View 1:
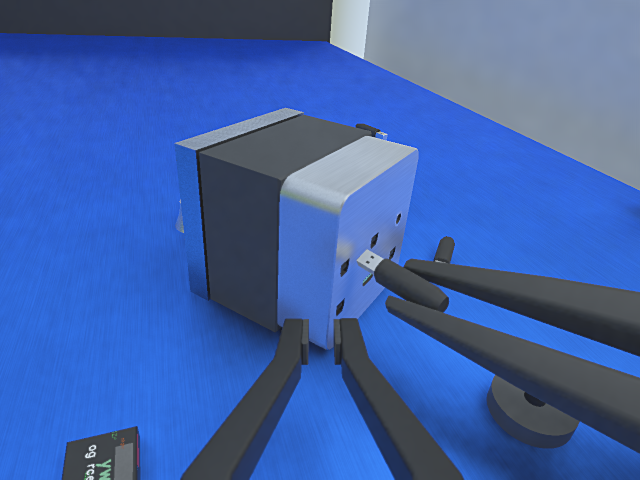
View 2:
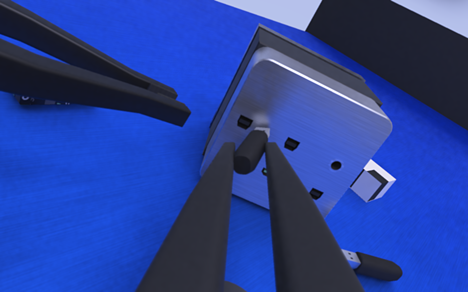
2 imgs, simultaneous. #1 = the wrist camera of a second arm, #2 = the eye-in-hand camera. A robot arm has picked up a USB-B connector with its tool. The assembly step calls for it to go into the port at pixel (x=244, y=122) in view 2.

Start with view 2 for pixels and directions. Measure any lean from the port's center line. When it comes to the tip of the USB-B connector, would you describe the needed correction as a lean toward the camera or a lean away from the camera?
Toward
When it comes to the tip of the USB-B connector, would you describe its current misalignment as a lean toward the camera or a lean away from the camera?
Away
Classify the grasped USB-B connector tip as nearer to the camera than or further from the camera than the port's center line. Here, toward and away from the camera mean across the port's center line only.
further
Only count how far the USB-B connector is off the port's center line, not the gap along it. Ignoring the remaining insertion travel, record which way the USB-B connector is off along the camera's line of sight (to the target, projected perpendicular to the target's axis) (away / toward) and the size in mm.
Away, 5 mm
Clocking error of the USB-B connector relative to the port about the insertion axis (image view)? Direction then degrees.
CCW 27 deg
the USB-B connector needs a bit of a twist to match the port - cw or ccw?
cw
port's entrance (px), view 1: (344, 268)
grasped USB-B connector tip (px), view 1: (362, 258)
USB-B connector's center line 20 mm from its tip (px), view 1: (394, 277)
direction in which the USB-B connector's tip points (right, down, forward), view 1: [-0.69, -0.42, 0.59]
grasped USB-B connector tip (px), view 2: (262, 133)
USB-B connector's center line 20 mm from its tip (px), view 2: (255, 145)
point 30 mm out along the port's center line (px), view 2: (241, 146)
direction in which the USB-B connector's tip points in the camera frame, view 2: [0.28, -0.34, 0.90]
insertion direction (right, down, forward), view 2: [0.06, -0.45, 0.89]
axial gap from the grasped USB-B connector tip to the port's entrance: 3 mm
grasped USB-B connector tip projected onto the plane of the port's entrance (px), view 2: (262, 131)
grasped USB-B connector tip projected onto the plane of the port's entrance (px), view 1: (356, 256)
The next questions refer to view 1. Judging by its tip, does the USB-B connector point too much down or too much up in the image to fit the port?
up
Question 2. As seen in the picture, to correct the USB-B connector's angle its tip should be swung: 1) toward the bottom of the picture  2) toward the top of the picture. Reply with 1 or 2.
1
